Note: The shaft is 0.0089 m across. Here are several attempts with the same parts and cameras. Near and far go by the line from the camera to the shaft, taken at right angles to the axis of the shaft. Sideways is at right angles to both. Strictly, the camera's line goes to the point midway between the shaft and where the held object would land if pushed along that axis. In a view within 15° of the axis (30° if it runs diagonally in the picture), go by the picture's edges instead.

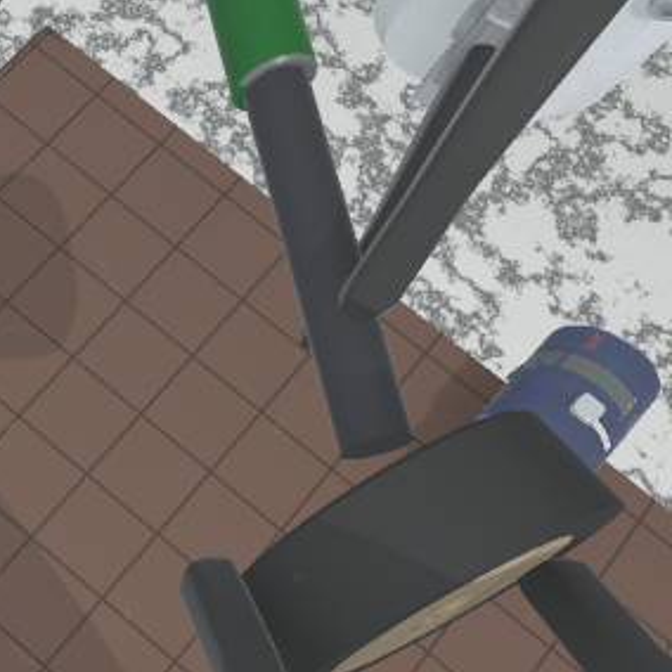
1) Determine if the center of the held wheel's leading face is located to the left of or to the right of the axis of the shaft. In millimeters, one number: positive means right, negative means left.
-3.1
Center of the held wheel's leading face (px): (368,517)
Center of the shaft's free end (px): (376,447)

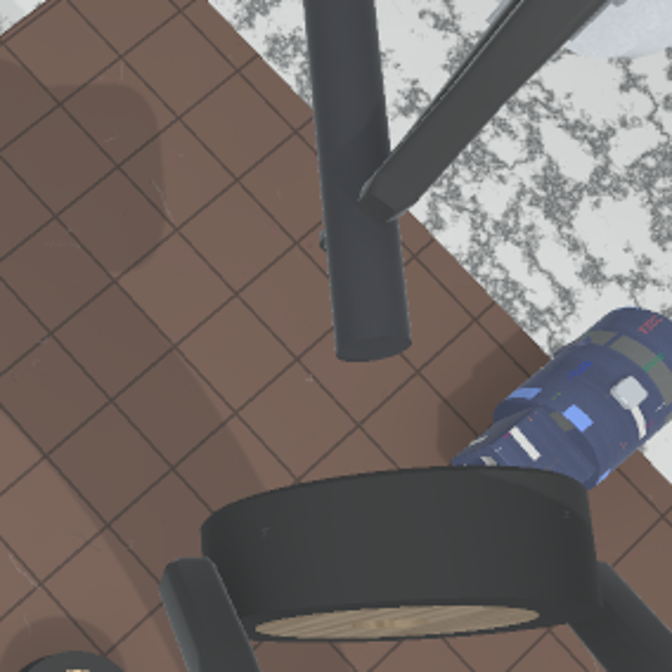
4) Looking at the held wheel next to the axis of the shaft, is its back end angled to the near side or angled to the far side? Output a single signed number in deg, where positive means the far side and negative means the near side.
0
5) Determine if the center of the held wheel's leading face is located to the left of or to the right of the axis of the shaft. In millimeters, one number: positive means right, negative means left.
-1.4
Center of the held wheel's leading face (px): (377,510)
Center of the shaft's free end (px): (373,349)

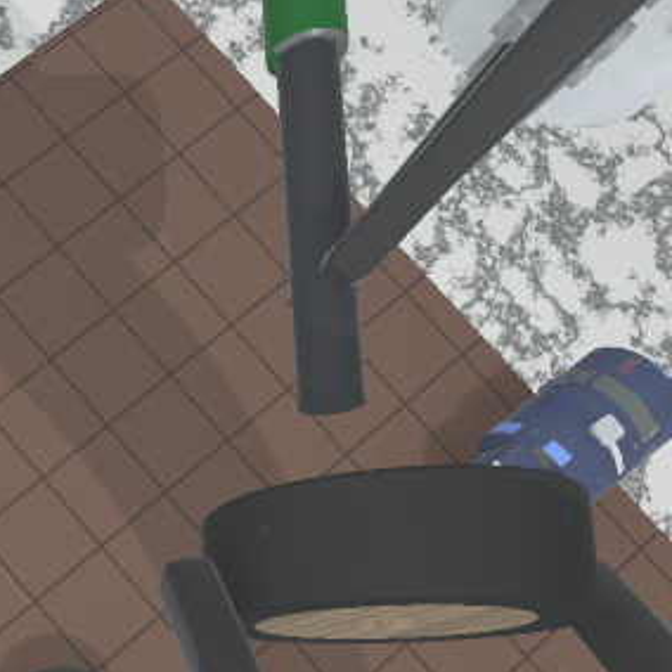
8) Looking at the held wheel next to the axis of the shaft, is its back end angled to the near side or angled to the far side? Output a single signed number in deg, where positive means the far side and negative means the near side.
0
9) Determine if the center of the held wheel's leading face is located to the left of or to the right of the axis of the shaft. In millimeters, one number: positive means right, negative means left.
4.8
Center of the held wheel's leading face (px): (378,510)
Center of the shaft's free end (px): (331,405)

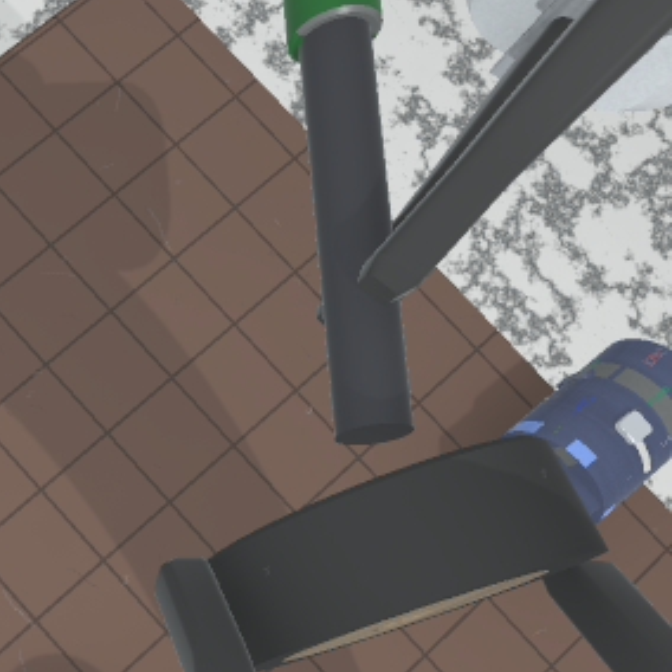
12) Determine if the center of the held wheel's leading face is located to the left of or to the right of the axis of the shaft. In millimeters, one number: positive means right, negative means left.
-2.8
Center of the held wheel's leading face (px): (356,513)
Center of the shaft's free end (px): (373,434)

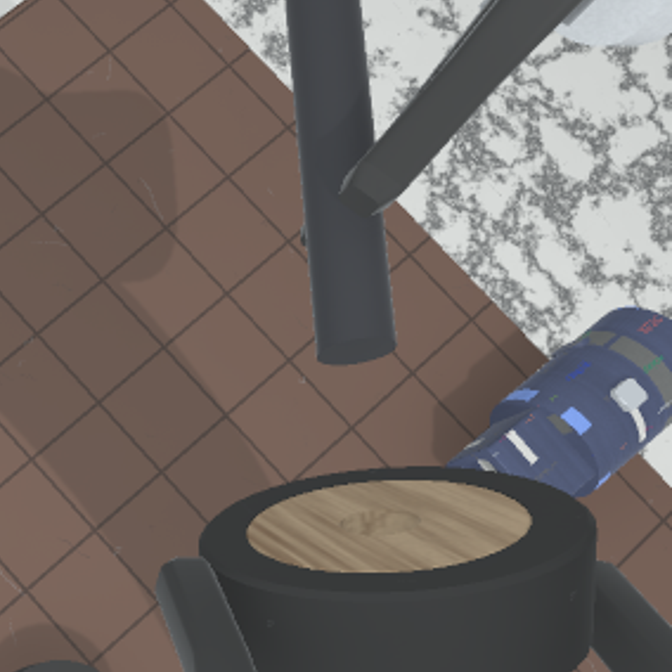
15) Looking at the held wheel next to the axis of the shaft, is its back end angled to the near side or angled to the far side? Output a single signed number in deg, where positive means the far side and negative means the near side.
34
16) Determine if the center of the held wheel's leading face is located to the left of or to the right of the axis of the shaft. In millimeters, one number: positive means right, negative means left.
0.8
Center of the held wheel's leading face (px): (379,522)
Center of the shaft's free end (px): (356,351)

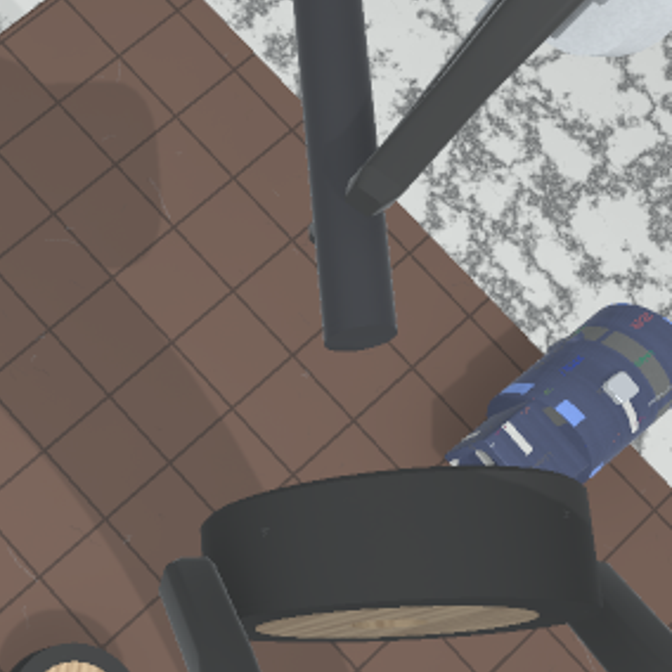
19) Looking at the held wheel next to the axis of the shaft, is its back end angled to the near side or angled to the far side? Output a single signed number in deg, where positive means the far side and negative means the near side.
0
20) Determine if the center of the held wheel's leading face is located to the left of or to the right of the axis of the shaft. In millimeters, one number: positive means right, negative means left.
0.0
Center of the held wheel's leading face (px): (377,510)
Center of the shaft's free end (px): (360,338)

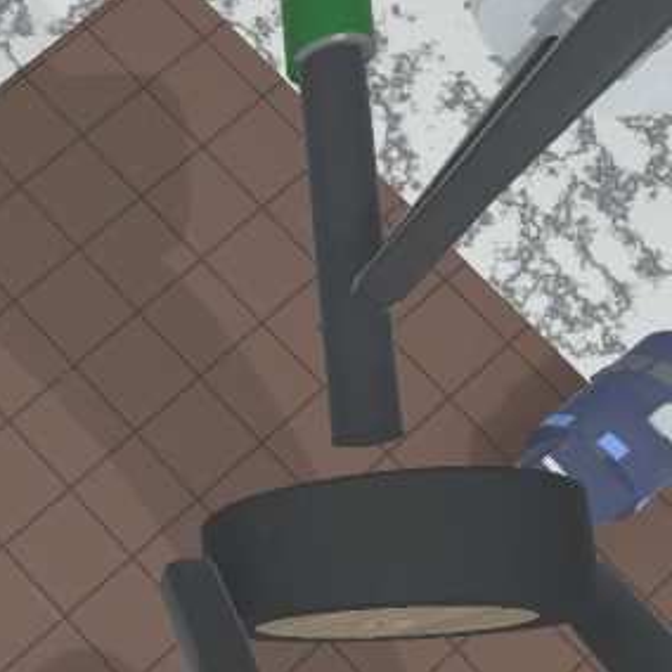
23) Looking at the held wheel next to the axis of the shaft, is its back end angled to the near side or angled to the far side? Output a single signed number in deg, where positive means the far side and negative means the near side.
0
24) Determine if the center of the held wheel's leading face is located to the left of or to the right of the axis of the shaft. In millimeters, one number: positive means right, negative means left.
0.4
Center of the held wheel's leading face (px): (377,510)
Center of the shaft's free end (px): (367,437)

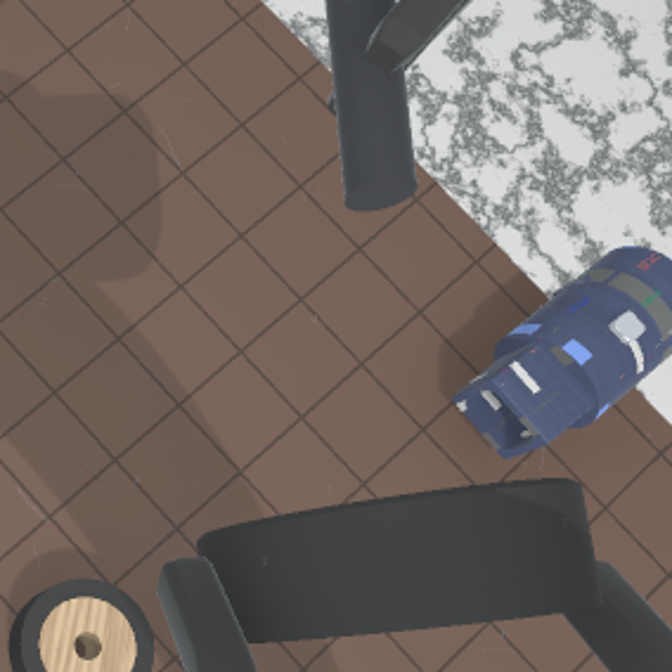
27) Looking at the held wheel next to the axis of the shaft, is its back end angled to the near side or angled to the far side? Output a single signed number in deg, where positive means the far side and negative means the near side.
9
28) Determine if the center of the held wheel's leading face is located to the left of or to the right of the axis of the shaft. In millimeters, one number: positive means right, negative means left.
-4.7
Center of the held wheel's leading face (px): (371,511)
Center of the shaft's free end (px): (380,194)
